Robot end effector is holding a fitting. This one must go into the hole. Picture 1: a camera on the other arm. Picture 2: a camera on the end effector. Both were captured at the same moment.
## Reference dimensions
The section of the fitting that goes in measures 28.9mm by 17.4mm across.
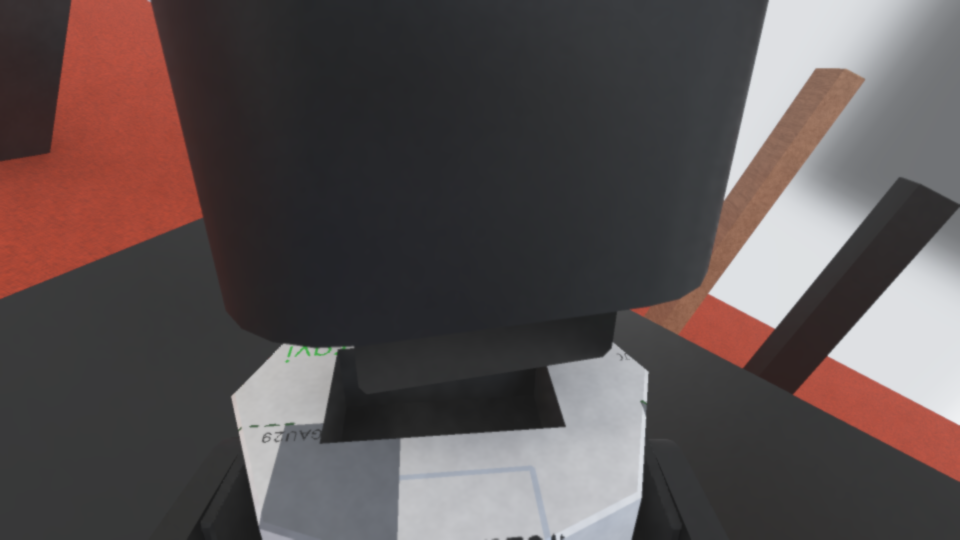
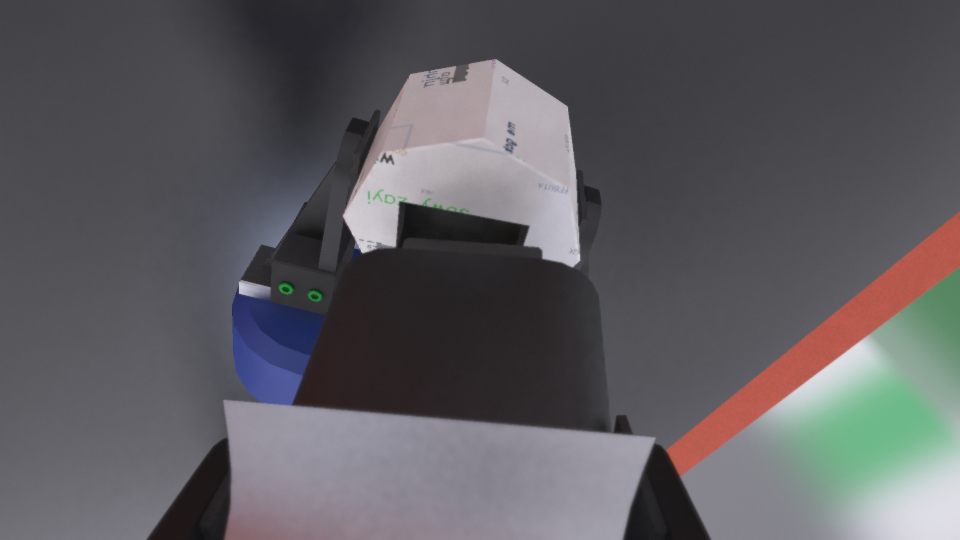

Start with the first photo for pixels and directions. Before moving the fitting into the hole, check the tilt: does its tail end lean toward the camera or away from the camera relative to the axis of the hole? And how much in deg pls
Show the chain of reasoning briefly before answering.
Tip at (473, 334)
30 mm back along its center line: (473, 84)
If it were straight, that would be at (475, 86)
The difference has a component of 2.8 px away from the camera
At about 2.17 px/mm, that's 2.8 / 2.17 = 1.3 mm
Its tail end leans asin(1.3 / 30) = 2° that way, so its tip points toward the camera
=> 2° away

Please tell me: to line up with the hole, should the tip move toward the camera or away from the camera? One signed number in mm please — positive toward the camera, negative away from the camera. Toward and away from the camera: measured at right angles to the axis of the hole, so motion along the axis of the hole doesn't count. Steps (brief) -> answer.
The first photo: tip at (473, 334), hole at (442, 384)
The second photo: tip at (473, 270), hole at (459, 241)
Let g be the gap along the axis, d the offset away from the first photo's camera, and s the offset to the right in the first photo
s ≈ 4.0 mm
In the first photo it looks 6.0 mm out along the axis: 0.75 g + 0.67 d - 0.02 s = 6.0
In the second photo it looks 5.7 mm out along the axis: 0.7 g - 0.71 d + 0.06 s = 5.7
Solving: g = 8.0 mm, d = 0.2 mm
=> 0.2

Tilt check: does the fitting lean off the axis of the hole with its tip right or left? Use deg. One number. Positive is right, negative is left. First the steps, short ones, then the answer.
Tip at (473, 334)
30 mm back along its center line: (473, 84)
If it were straight, that would be at (475, 86)
The difference has a component of 0.8 px left
At about 10.12 px/mm, that's 0.8 / 10.12 = 0.1 mm
Its tail end leans asin(0.1 / 30) = 0° that way
=> 0

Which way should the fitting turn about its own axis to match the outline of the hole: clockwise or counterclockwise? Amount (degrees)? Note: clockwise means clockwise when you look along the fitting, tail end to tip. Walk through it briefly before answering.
Across its tip, its midline runs from (361, 349) to (575, 320)
Matched to the hole, that would run from (361, 339) to (580, 328)
So it's rolled about 9° counterclockwise
=> 9° clockwise
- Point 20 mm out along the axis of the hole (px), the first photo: (438, 250)
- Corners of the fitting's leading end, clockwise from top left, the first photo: (357, 313), (552, 289), (603, 357), (366, 394)
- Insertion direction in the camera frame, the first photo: [-0.01, 0.86, 0.50]
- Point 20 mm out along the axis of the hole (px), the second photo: (448, 308)
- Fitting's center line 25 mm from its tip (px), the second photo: (460, 362)
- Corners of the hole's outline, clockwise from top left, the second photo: (399, 200), (530, 225), (513, 278), (394, 256)
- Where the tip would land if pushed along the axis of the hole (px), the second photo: (476, 245)
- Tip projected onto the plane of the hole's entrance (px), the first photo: (472, 383)
